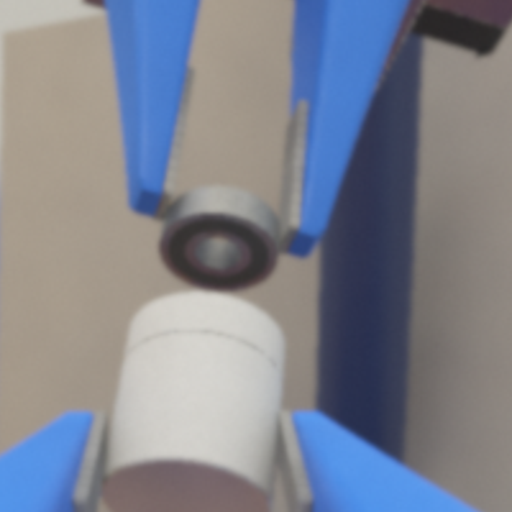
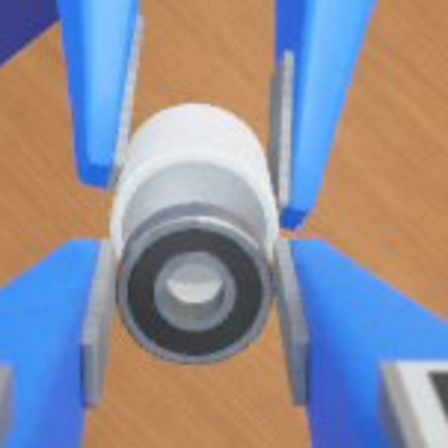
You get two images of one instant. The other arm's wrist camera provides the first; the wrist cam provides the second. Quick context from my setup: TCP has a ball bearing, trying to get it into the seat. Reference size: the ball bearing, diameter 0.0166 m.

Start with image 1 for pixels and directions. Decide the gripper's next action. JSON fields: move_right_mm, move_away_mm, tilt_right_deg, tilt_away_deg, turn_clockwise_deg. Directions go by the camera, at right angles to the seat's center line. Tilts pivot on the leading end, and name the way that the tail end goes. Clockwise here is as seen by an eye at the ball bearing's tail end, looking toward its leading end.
{"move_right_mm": 0.0, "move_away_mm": 0.0, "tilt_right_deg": 0, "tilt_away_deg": 0, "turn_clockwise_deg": 0}
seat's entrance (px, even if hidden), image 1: [206, 339]
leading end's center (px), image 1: [218, 253]
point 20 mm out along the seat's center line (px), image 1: [221, 226]
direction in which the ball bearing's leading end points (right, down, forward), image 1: [-0.12, 0.78, -0.61]
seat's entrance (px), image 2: [194, 231]
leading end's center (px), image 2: [194, 275]
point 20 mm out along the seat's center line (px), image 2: [194, 293]
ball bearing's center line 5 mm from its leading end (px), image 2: [194, 292]
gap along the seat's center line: 15 mm
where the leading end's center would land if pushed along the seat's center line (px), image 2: [194, 231]
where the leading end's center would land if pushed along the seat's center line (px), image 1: [206, 339]
